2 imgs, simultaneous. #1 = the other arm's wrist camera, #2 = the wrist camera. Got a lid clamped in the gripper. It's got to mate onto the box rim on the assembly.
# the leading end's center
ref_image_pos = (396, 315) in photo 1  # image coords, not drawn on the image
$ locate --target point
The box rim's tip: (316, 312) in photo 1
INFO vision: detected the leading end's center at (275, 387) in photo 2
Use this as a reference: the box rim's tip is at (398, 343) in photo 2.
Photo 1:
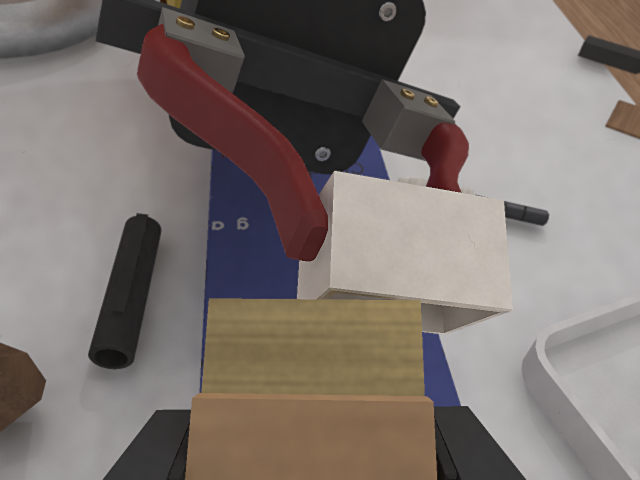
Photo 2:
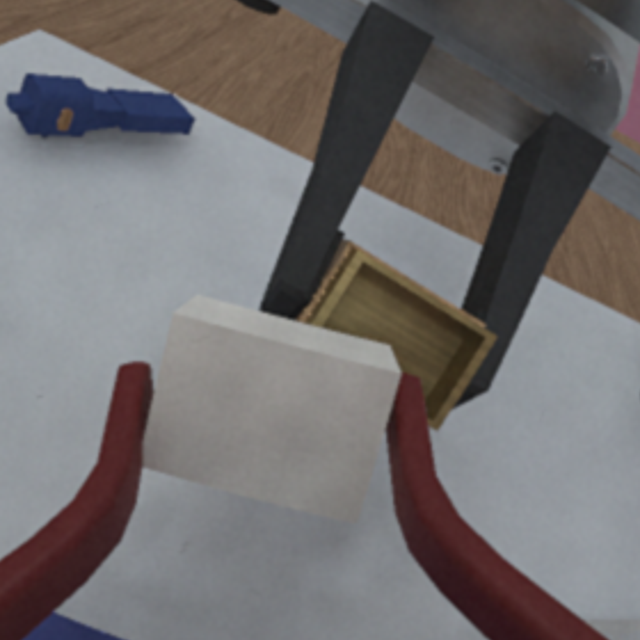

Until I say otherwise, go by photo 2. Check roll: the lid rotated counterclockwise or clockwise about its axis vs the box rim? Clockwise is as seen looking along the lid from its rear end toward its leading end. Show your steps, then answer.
Across its leading end, its midline runs from (181, 361) to (370, 411)
Matched to the box rim, that would run from (192, 335) to (359, 437)
So it's rolled about 17° counterclockwise
Answer: Counterclockwise
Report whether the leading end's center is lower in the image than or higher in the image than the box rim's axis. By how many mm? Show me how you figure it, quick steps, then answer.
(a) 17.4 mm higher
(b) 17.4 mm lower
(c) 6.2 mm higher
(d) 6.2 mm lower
Leading end at (275, 387), box rim at (398, 343)
Gap along the axis ≈ 2.3 mm
Pushed straight on, it lands at (275, 384)
Its miss has a component of 40.1 px toward the bottom of the picture
Scale that way ≈ 6.45 px/mm
Offset = 40.1 / 6.45 = 6.2 mm
Answer: d
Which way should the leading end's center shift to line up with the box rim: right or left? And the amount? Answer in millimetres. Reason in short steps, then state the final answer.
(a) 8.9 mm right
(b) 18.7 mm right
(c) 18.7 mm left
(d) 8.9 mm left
Leading end at (275, 387), box rim at (398, 343)
Gap along the axis ≈ 2.3 mm
Pushed straight on, it lands at (275, 384)
Its miss has a component of 123.2 px left
Scale that way ≈ 6.6 px/mm
Offset = 123.2 / 6.6 = 18.7 mm
Answer: b
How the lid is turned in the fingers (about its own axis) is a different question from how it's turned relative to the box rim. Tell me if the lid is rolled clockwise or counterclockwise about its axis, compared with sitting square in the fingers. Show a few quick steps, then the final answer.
Across its leading end, its midline runs from (181, 361) to (370, 411)
Square in the fingers, that would run from (178, 381) to (374, 391)
So it's rolled about 12° clockwise
Answer: Clockwise
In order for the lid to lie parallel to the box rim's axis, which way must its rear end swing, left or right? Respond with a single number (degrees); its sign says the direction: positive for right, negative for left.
3
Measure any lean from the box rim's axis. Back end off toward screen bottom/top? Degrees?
Toward screen bottom, 2°
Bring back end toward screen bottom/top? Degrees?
Toward screen top, 2°
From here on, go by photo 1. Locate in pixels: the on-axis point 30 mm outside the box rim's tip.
(320, 118)
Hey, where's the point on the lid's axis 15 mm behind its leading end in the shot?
(396, 230)
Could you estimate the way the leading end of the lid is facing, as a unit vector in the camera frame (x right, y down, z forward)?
[-0.05, 0.93, -0.36]
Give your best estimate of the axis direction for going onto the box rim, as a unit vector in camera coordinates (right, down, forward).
[-0.02, 0.95, -0.31]
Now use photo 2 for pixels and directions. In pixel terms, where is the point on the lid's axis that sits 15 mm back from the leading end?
(268, 414)
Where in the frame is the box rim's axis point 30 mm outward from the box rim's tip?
(435, 382)
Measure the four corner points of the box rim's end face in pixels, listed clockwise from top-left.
(358, 249), (497, 336), (437, 431), (296, 348)
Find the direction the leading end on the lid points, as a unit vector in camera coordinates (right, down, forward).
[-0.02, 0.02, 1.00]
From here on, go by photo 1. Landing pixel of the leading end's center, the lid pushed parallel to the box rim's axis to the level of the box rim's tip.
(397, 329)
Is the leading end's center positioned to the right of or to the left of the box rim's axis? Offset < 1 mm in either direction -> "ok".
Right
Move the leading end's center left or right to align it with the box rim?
Left
